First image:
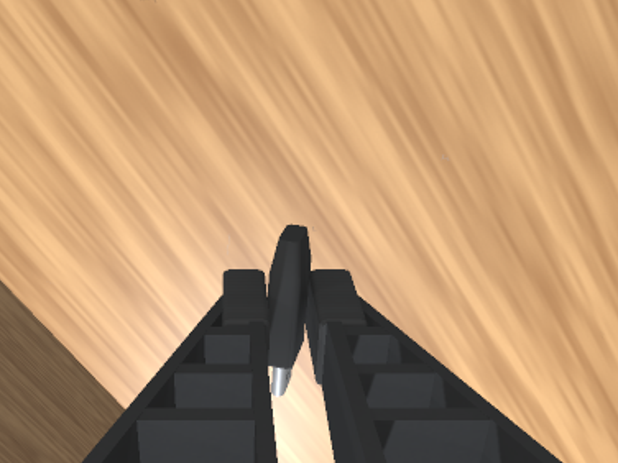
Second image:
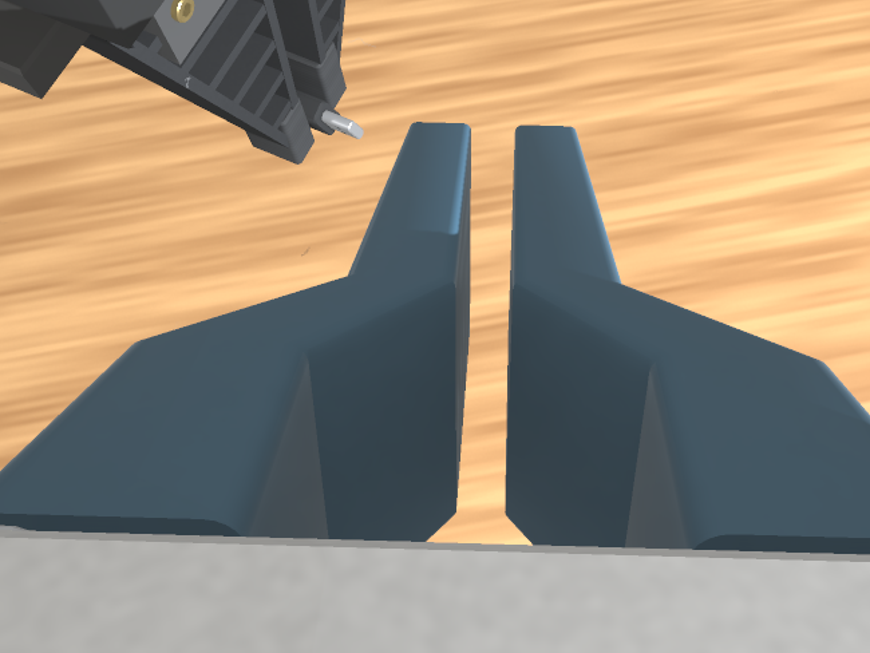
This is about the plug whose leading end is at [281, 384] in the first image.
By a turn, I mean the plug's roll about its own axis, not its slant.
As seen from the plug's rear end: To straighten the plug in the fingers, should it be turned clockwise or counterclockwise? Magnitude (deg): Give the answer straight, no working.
17° counterclockwise
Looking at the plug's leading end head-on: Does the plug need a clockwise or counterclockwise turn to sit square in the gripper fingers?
clockwise
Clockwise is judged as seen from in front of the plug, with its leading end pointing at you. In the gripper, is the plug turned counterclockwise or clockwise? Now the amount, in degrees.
17° counterclockwise
